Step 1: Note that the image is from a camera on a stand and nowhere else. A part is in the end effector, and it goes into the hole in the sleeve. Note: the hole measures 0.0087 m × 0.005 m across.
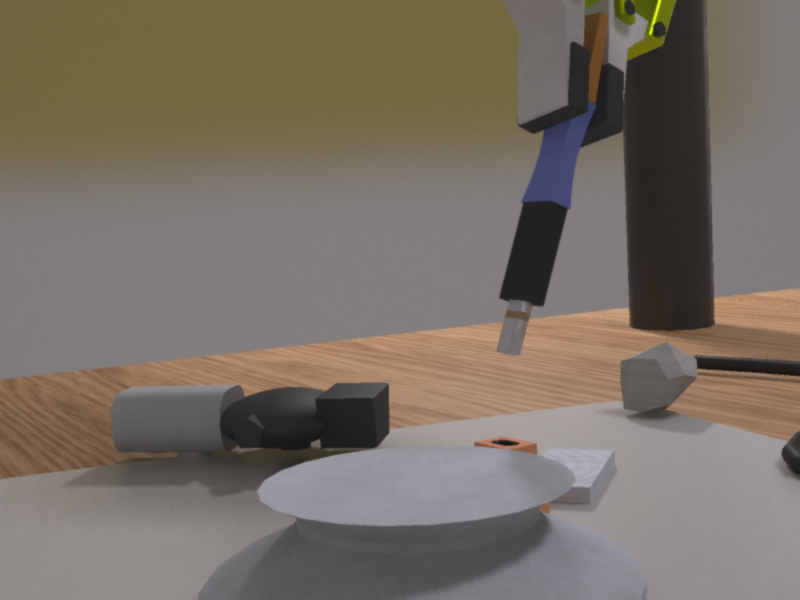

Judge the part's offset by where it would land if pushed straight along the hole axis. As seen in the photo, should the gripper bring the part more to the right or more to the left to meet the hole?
It should bring it more to the left.

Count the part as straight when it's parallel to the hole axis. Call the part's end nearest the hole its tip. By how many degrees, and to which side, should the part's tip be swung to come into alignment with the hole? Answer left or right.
16 degrees, right

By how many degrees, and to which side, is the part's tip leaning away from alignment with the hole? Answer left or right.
16 degrees, left

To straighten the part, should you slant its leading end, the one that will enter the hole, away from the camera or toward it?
away

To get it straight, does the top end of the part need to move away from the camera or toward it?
Toward

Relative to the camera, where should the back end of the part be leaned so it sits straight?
Toward the camera
